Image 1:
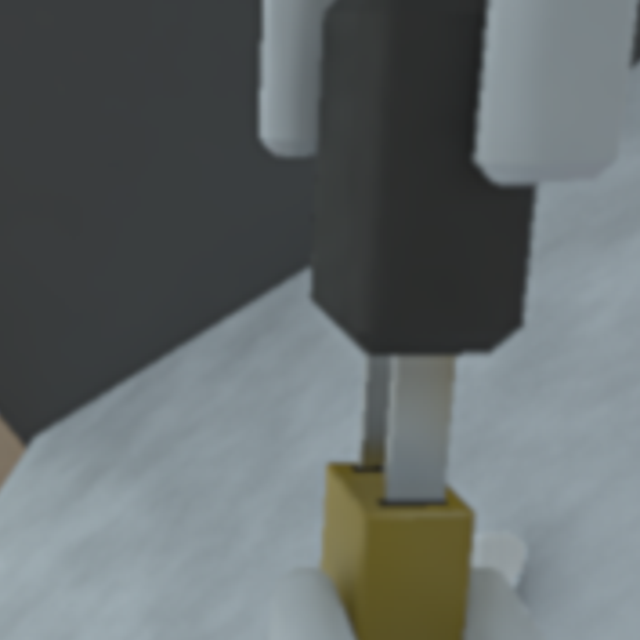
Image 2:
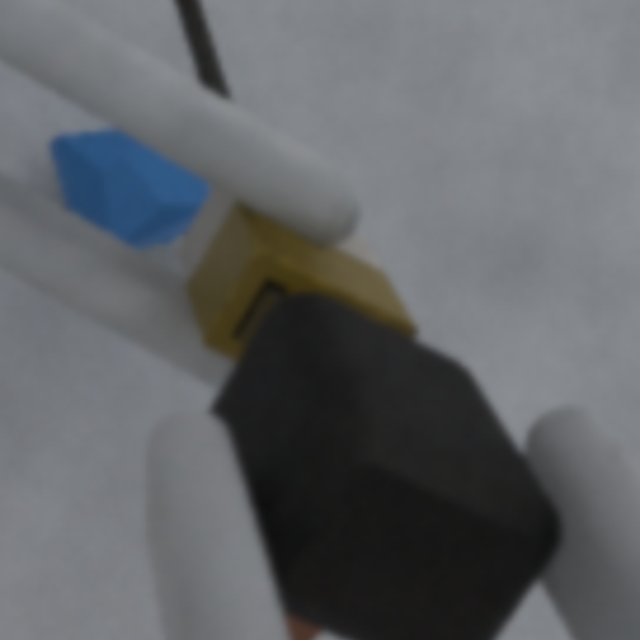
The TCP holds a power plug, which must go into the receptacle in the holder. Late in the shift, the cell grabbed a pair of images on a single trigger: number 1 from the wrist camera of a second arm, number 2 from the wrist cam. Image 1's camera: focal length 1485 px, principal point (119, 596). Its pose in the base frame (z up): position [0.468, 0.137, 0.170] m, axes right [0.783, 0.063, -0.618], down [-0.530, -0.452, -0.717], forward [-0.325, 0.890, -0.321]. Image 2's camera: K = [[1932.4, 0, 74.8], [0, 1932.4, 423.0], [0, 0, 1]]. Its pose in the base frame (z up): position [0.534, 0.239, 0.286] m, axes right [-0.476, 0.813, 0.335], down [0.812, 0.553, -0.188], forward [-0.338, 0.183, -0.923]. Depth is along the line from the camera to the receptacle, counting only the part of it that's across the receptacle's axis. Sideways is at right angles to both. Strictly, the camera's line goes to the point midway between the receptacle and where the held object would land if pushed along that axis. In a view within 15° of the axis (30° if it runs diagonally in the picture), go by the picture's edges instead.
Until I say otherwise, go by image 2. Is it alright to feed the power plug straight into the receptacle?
Yes. It's lined up and straight, so push it straight in.

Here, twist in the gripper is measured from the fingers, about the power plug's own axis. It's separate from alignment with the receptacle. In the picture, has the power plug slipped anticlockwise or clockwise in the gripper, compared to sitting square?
clockwise

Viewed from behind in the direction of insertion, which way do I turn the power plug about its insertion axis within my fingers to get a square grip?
Anticlockwise
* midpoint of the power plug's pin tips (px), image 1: (399, 483)
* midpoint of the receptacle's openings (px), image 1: (397, 485)
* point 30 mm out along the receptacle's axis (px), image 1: (418, 208)
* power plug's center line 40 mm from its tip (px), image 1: (426, 105)
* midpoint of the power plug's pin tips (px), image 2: (310, 339)
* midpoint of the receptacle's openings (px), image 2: (311, 337)
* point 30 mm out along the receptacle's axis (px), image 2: (363, 457)
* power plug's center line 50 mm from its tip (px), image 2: (406, 557)
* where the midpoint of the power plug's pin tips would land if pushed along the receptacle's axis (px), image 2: (309, 338)
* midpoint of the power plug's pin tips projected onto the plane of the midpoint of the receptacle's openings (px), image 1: (399, 485)
